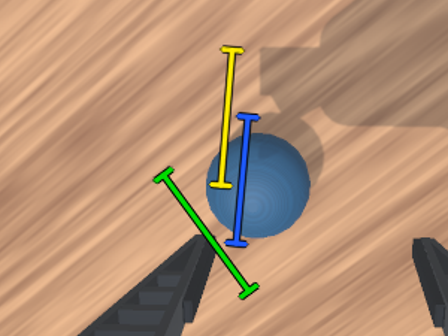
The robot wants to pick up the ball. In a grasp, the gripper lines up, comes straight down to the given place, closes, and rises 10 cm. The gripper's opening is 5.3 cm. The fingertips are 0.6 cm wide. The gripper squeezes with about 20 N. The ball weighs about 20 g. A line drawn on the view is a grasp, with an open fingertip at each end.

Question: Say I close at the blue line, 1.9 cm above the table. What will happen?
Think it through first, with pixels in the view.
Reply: Open fingertips: [236, 243] and [248, 116]
Way in: clear.
The fingers overlap it by 2.1 cm from their tips.
Width at the pads: 3.9 cm
Once gripped, the pads press on it about 20° from head-on.
Weight: about 20 g
Center of mass: [258, 184], 0.7 cm horizontally from the middle of where it's gripped
The pads can hold that.
Answer: It's held firmly, and lifts cleanly.
